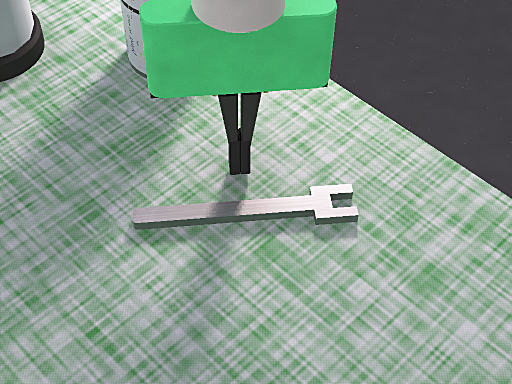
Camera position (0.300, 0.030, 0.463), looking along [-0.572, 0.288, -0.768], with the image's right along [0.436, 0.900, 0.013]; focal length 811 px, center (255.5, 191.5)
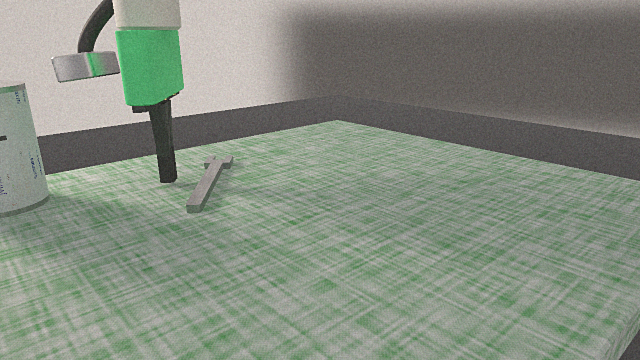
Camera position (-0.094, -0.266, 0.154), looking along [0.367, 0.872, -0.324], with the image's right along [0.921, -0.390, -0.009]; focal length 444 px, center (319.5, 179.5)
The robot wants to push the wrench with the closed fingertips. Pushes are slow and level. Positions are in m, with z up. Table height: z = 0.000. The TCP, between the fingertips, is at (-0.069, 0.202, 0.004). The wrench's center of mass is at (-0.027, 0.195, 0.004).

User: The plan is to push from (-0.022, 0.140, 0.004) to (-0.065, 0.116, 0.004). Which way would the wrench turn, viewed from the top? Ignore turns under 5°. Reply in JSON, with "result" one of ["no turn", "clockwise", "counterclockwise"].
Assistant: {"result": "clockwise"}
